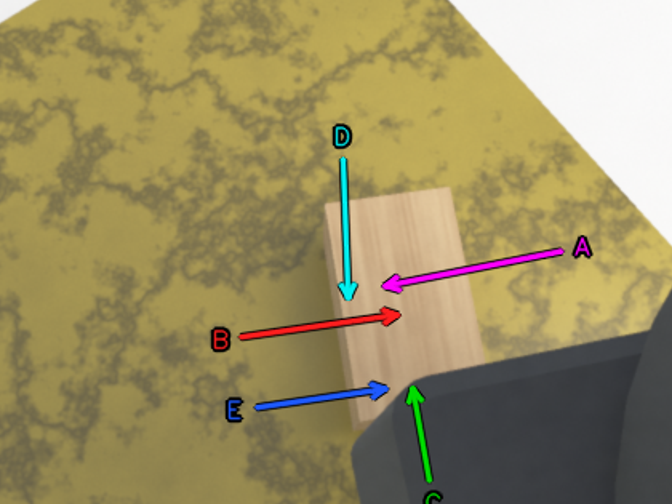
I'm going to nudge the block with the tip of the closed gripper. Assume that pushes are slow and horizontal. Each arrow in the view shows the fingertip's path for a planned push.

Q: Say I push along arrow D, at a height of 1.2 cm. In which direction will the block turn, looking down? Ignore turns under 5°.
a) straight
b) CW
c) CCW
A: c
